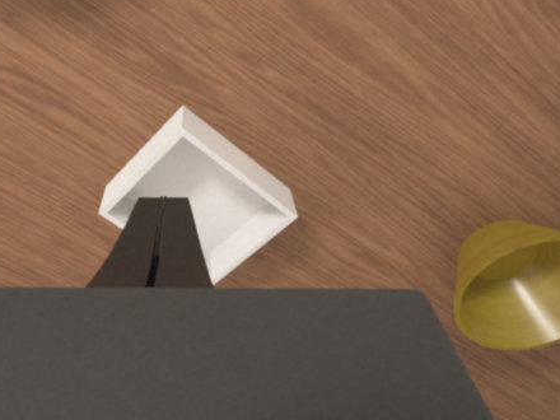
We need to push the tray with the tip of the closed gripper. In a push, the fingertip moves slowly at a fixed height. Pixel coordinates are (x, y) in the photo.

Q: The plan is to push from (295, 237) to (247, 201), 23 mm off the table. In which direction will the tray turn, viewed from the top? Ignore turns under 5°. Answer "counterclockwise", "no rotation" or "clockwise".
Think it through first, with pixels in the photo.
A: In the photo, it goes mostly left.
The center of mass is at (197, 196). Projected to the push's height, it's at (198, 206).
The push's line passes above the center of mass.
Pushing left, above the center of mass, turns it counterclockwise.
Answer: counterclockwise
